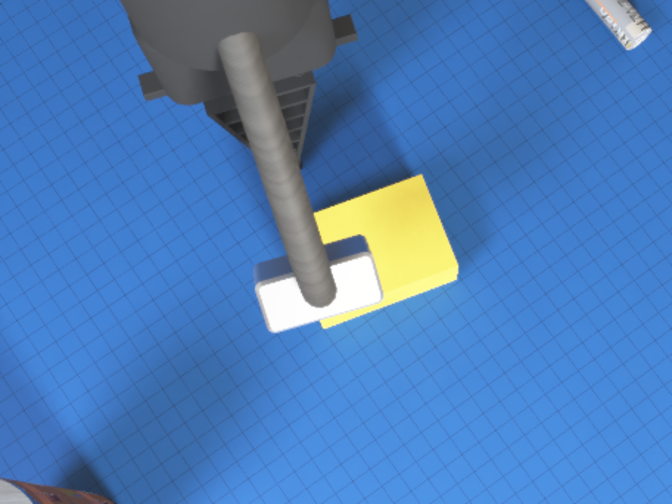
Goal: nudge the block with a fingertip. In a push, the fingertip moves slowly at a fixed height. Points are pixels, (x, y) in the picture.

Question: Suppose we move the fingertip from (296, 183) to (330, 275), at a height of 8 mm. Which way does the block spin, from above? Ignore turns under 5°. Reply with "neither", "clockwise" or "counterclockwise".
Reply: counterclockwise
